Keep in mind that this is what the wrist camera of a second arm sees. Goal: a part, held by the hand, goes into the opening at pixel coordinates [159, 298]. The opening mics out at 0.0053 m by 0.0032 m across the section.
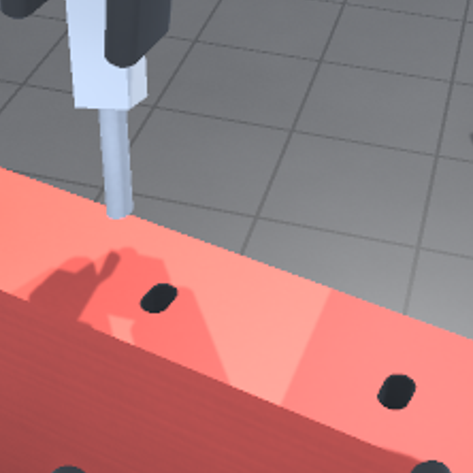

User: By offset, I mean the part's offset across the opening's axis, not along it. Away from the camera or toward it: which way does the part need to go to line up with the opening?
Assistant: toward
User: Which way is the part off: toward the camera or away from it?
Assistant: Away from the camera, 10.3 mm.
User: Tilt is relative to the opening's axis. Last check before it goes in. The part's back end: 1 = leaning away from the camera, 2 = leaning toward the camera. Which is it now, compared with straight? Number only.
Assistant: 1
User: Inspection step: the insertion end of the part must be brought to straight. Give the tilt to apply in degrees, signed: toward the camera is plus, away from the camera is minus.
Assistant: -18°
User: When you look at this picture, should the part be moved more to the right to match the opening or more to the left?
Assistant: right
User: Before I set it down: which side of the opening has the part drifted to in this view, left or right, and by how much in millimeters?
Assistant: Left, 4.3 millimeters
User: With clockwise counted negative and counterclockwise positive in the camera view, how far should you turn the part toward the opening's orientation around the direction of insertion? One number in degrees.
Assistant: -14°
